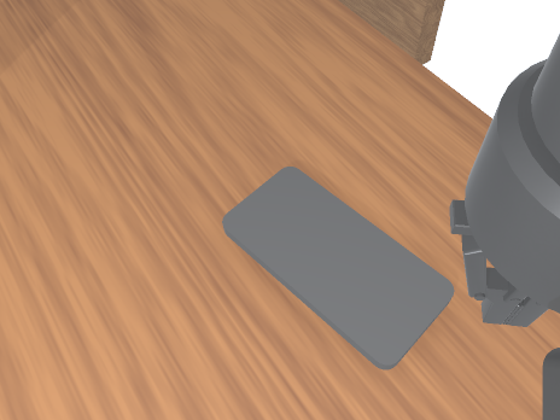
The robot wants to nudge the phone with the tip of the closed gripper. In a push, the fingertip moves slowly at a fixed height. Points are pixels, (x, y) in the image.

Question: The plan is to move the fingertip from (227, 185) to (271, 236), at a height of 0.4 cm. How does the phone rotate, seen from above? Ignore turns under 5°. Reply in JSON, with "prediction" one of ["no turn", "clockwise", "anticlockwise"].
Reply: {"prediction": "anticlockwise"}
